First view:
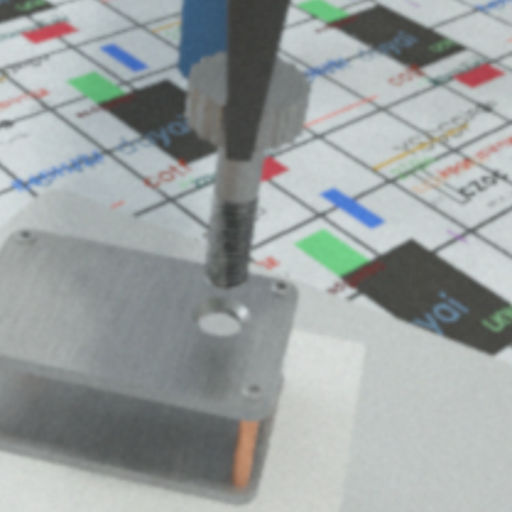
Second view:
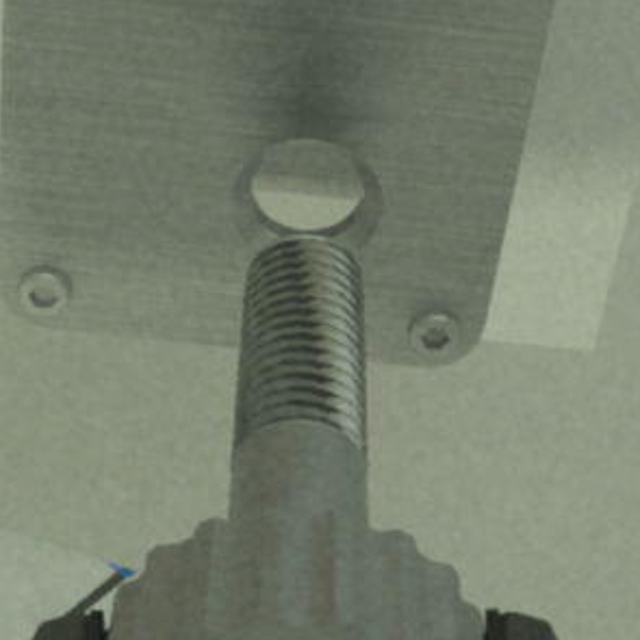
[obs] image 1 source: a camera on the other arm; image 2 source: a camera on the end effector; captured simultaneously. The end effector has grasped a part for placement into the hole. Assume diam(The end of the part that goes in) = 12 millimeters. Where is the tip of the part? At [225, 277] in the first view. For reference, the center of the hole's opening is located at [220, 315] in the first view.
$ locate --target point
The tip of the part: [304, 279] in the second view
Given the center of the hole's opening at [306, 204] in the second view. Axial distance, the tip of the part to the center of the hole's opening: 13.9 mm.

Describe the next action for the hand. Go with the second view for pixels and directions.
It's lined up and straight, so push it straight in.
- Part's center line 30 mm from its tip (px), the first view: [237, 185]
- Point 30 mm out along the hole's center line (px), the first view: [230, 229]
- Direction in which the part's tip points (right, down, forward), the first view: [-0.07, 0.76, 0.65]
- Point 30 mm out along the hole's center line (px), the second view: [301, 378]
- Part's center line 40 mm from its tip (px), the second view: [296, 565]
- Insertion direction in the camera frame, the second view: [0.02, -0.53, 0.85]
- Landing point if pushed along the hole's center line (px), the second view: [306, 205]
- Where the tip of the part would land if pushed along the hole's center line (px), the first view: [220, 315]
